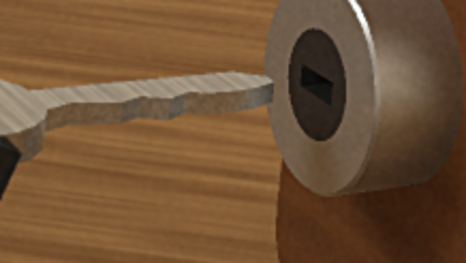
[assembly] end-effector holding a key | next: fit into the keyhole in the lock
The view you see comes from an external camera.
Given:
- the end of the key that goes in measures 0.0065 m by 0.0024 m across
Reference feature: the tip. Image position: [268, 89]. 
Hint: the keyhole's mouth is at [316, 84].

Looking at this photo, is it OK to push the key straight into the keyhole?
Yes. It's lined up and straight, so slide it straight in.
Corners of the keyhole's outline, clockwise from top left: [302, 63], [333, 83], [331, 105], [300, 86]
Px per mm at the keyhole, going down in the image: 9.1
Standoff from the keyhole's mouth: 6.1 mm
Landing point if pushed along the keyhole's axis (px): [316, 84]
